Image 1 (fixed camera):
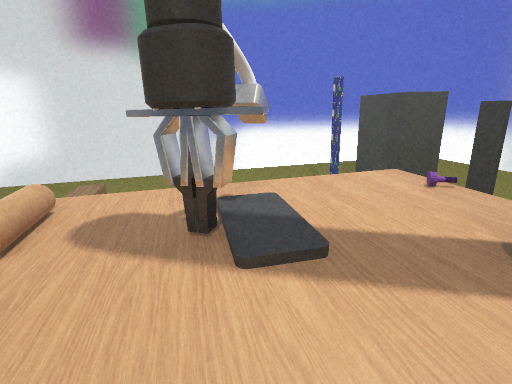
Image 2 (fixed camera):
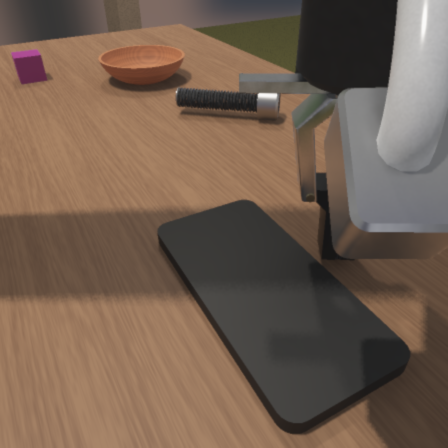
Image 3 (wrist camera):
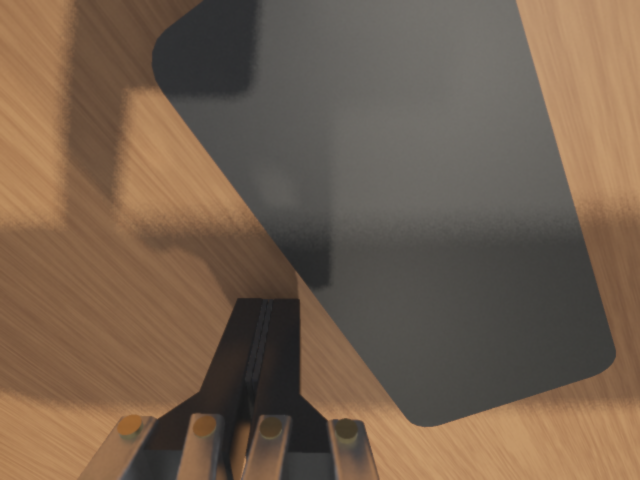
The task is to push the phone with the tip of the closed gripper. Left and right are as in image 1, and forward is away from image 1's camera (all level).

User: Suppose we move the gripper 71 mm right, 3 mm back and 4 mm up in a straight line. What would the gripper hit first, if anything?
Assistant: The phone
